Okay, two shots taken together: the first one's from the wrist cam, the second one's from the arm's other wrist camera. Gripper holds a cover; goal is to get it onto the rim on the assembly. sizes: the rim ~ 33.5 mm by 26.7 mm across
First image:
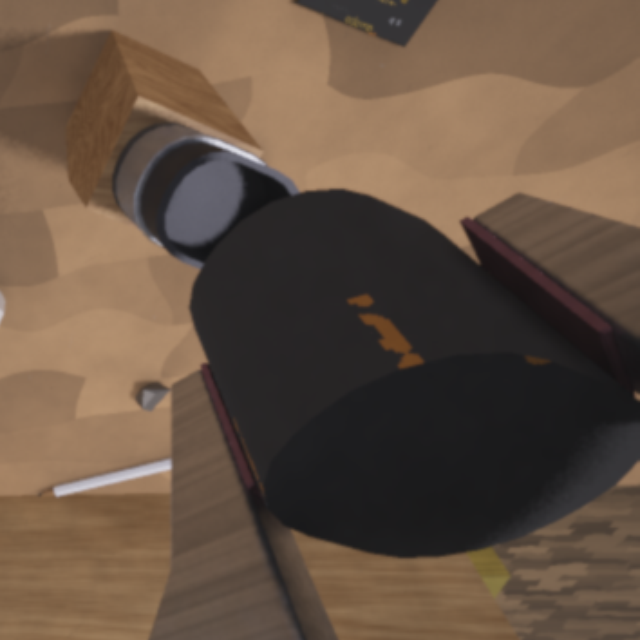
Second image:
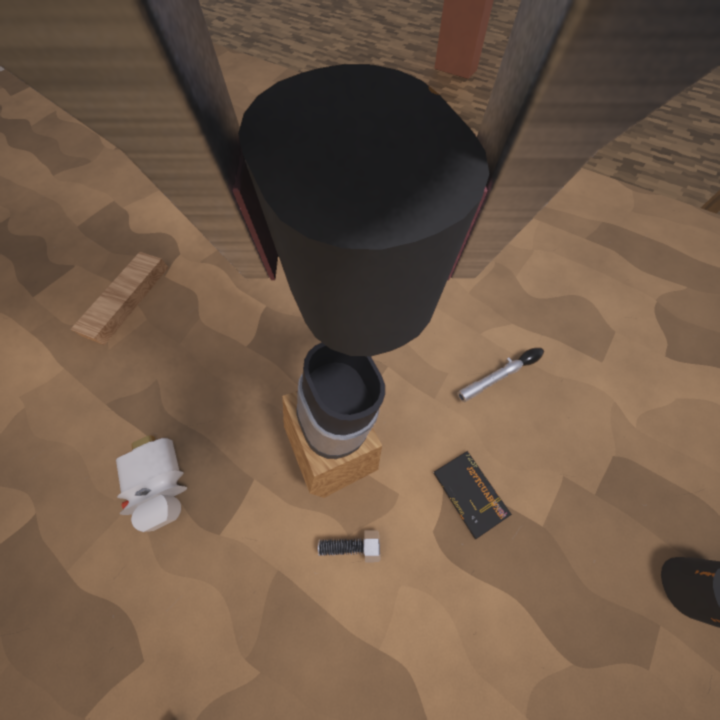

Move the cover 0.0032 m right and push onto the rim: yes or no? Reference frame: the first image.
No. Swing the cover's back end 14° up in the image, pivoting on its leading end. Then make that move, and slide it straight on.
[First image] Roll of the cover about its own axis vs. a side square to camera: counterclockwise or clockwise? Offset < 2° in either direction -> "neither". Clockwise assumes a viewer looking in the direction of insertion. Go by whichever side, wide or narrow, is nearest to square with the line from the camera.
counterclockwise
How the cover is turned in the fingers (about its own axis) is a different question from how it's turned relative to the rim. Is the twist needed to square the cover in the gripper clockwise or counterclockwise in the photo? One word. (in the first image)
clockwise
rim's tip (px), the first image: [229, 218]
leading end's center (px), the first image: [315, 292]
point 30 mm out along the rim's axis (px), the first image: [291, 259]
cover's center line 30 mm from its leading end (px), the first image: [421, 439]
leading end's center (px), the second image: [359, 282]
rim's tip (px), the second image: [344, 376]
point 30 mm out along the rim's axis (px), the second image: [359, 326]
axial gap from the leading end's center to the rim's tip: 0.0452 m
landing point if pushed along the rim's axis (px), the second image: [337, 371]
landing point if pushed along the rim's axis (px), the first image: [215, 219]
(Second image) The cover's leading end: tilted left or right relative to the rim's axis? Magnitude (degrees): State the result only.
right, 8°
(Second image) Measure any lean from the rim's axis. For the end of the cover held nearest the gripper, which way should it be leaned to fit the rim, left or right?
right
